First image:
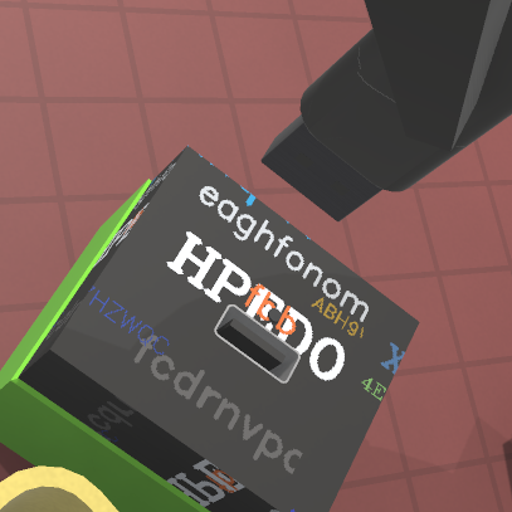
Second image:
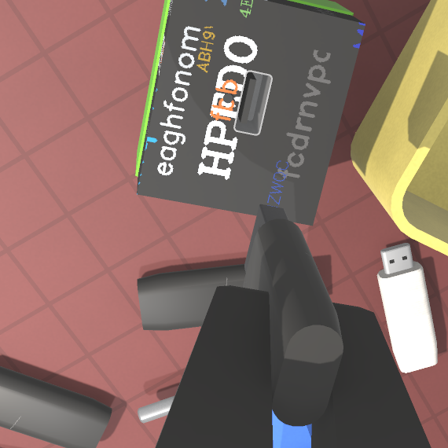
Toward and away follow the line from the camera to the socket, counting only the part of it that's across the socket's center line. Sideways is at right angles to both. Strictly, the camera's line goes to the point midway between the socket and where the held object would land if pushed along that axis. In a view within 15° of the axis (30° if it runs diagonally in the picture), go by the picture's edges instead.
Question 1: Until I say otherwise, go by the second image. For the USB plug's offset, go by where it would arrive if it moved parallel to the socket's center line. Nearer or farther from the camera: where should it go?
nearer
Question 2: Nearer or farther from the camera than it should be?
farther
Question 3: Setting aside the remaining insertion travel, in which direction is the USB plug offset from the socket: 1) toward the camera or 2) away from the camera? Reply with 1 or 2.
2
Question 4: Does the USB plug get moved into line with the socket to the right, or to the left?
right
